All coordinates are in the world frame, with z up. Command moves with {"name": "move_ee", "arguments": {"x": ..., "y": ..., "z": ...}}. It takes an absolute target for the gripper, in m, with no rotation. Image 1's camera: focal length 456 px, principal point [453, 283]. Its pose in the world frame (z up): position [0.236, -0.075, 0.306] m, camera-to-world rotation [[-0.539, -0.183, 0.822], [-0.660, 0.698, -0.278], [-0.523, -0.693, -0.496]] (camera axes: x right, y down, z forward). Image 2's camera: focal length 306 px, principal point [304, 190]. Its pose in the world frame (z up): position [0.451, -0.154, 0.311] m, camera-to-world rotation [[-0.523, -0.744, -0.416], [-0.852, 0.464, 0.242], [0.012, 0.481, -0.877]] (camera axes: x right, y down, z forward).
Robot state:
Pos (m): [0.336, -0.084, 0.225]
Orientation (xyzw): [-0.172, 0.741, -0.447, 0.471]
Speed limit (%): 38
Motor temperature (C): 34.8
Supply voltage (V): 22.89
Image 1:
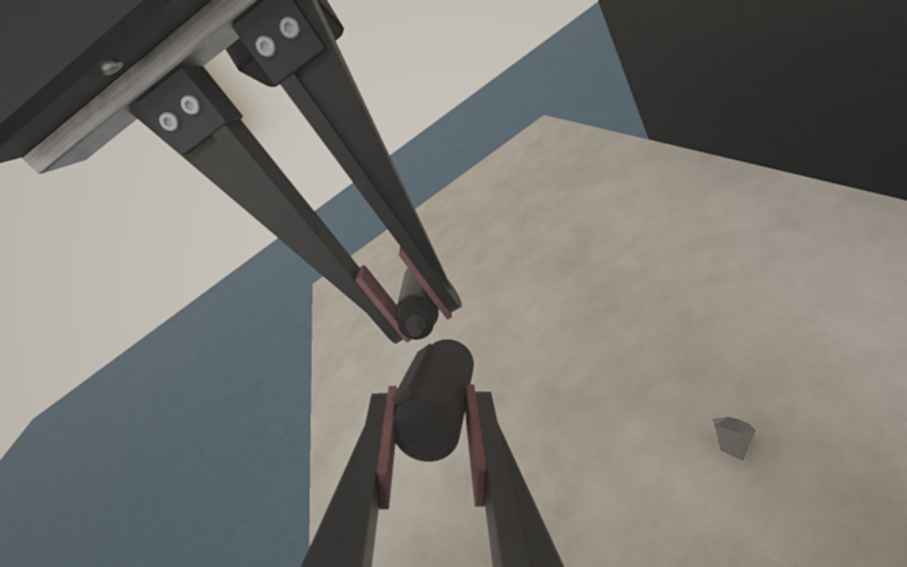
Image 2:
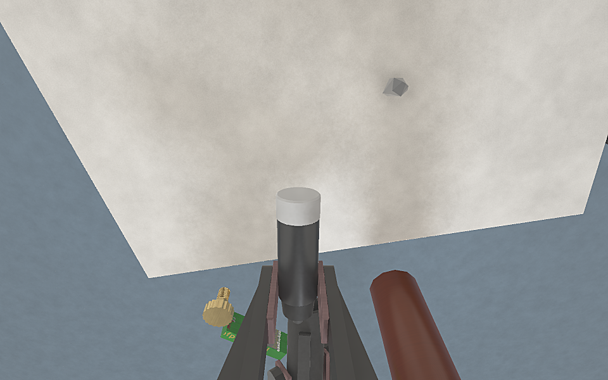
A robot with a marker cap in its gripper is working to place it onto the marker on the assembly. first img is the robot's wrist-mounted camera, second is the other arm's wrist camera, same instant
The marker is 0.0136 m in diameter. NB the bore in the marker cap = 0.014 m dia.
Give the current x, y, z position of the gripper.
[0.336, -0.084, 0.225]

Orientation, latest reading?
[-0.172, 0.741, -0.447, 0.471]

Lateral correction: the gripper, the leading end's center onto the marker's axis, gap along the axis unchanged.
{"name": "move_ee", "arguments": {"x": 0.340, "y": -0.082, "z": 0.239}}

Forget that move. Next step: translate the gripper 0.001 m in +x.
{"name": "move_ee", "arguments": {"x": 0.337, "y": -0.084, "z": 0.225}}
